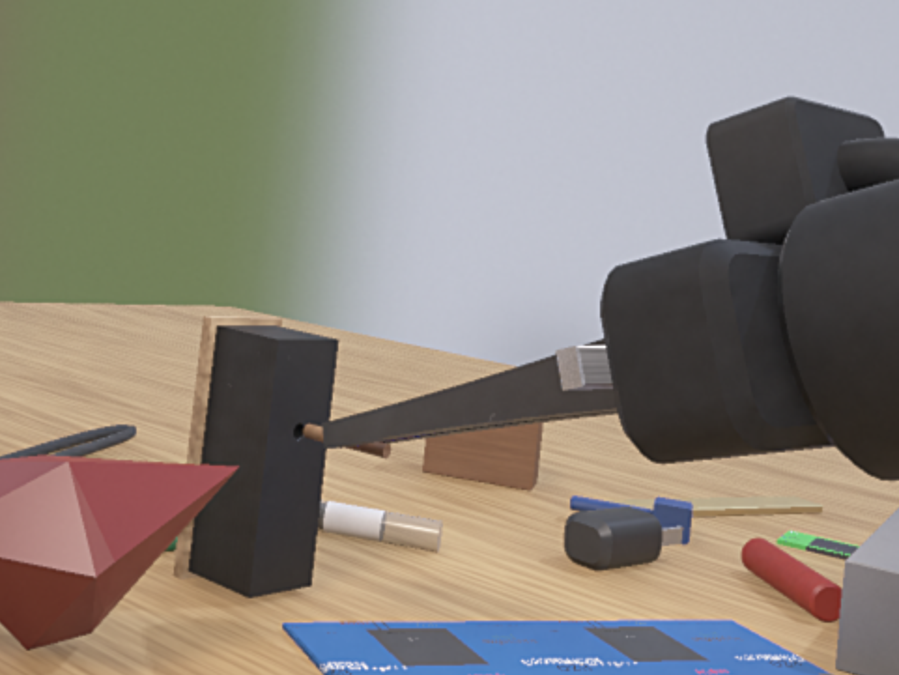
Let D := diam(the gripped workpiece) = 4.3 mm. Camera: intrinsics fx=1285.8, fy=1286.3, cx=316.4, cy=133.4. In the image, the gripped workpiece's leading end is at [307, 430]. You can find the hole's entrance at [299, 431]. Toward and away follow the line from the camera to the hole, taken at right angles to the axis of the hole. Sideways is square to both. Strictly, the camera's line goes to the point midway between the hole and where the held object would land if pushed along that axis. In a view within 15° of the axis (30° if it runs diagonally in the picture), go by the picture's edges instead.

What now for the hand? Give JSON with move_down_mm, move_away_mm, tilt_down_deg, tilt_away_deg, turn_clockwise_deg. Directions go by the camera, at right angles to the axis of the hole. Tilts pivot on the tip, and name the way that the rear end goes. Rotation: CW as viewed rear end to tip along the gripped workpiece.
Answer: {"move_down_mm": 0.9, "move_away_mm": 0.2, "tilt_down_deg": 2, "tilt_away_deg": -6, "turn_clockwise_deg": 0}

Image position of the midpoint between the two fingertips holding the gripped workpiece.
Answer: [346, 435]

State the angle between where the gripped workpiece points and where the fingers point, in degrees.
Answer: 22.0

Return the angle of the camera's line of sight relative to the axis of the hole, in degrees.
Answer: 46.9

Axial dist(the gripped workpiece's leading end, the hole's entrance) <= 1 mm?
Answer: No

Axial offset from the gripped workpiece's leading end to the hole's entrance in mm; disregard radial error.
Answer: 3.6 mm

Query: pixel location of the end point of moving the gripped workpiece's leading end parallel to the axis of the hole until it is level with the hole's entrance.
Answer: [299, 428]
